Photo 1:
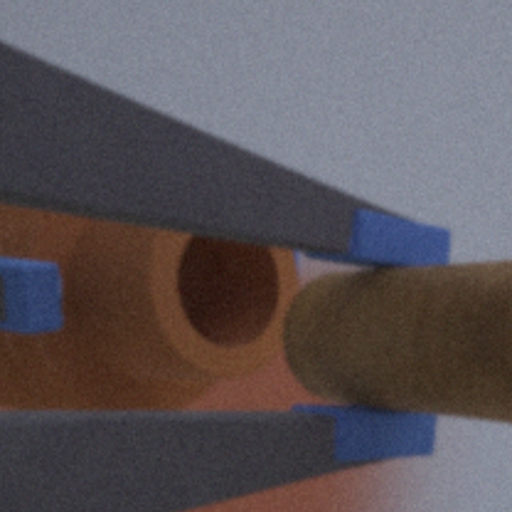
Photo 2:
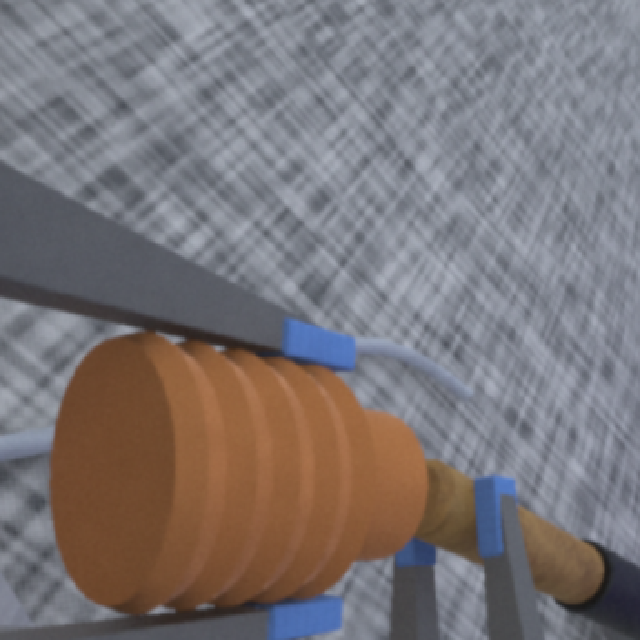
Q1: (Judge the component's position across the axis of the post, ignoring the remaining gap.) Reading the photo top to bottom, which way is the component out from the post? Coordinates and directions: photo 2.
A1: Toward the bottom
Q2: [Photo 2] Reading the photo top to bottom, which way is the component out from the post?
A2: Toward the bottom
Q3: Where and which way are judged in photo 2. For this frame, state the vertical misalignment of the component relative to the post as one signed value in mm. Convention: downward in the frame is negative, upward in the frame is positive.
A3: -2 mm
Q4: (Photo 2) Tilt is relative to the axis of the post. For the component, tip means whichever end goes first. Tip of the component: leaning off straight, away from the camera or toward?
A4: Away
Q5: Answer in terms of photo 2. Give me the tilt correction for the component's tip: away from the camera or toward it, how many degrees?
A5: Toward the camera, 5.7°
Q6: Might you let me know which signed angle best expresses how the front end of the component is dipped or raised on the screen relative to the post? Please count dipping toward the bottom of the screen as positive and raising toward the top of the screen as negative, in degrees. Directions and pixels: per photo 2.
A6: -15.9°
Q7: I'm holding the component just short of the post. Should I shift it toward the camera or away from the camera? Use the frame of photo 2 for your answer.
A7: I should shift it away from the camera.
